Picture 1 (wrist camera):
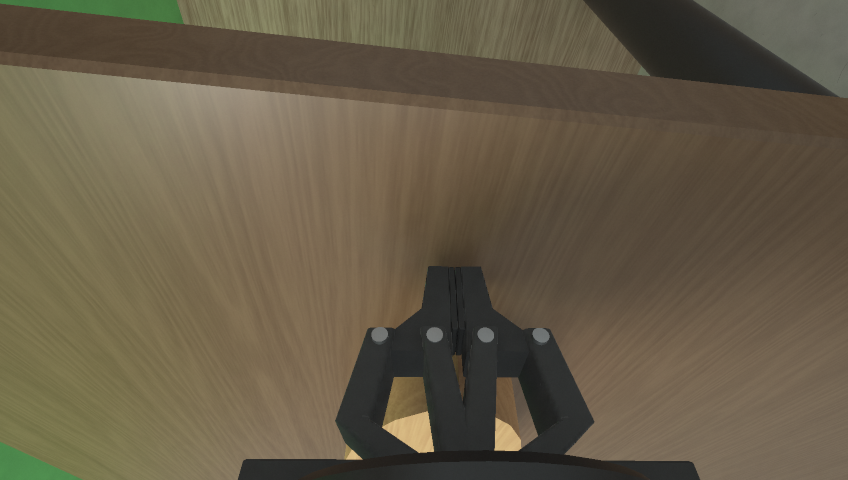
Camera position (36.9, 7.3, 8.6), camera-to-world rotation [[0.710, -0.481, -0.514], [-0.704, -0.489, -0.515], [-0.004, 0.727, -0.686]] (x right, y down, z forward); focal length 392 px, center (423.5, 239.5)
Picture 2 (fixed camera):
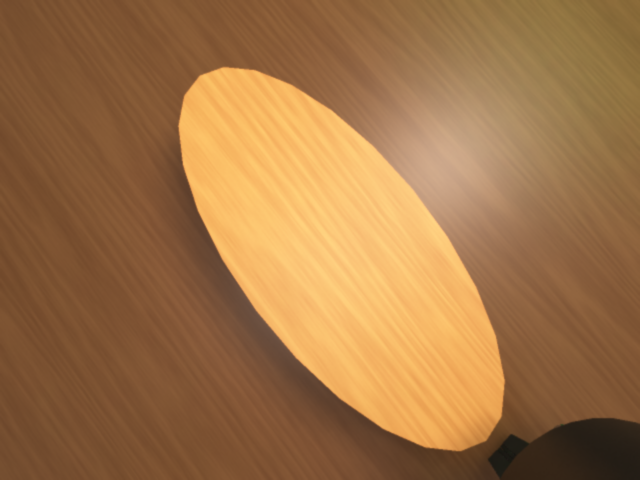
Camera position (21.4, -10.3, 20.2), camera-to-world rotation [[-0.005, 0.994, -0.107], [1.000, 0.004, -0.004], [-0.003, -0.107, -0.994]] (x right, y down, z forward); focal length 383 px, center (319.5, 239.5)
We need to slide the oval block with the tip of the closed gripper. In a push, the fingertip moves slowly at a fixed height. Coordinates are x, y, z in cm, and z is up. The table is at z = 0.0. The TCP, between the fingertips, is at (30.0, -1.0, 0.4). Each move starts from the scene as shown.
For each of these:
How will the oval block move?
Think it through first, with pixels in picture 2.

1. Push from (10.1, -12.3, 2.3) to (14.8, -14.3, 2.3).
Center of mass: (334, 251)
Path: (282, 49) to (239, 142)
Looking along the push, its line passes 6.2 cm right of the center of mass.
Pushing on the right turns it counterclockwise.
Answer: It slides, and turns counterclockwise by about 20° (seen from above).

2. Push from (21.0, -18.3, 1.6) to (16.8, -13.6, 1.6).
Center of mass: (334, 251)
Path: (156, 270) to (255, 187)
Looking along the push, its line passes 5.0 cm left of the center of mass.
Pushing on the left turns it clockwise.
Answer: It slides, and turns clockwise by about 25° (seen from above).

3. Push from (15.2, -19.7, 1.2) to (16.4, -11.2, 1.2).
Center of mass: (334, 251)
Path: (138, 157) to (304, 180)
Looking along the push, its line passes 3.4 cm left of the center of mass.
Pushing on the left turns it clockwise.
Answer: It slides, and turns clockwise by about 25° (seen from above).
